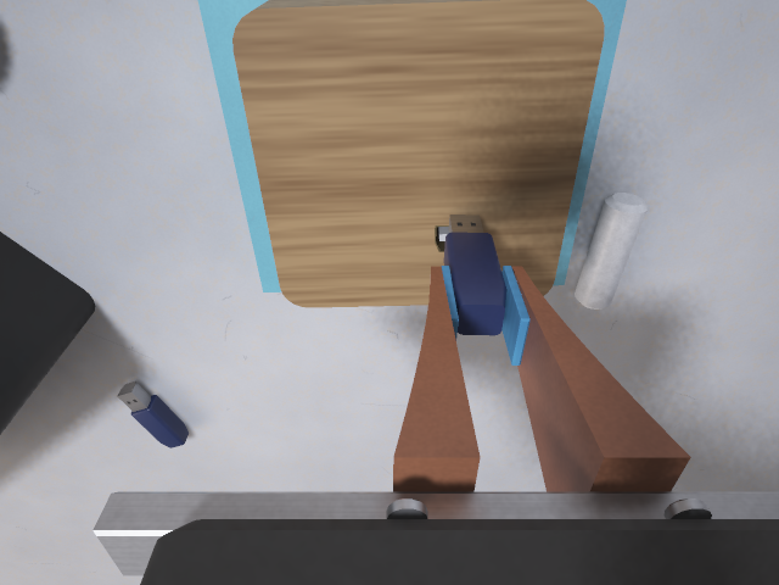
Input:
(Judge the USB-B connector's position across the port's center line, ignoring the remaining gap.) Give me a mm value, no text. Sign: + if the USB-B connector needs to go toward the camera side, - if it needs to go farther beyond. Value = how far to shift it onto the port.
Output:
-3.2

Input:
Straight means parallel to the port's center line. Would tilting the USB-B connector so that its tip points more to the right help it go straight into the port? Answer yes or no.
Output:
no

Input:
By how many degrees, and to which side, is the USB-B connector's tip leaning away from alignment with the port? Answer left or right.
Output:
2 degrees, right

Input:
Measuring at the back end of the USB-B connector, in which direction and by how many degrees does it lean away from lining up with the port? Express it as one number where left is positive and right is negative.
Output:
+2°

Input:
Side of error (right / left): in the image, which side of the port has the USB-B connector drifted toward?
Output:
Right
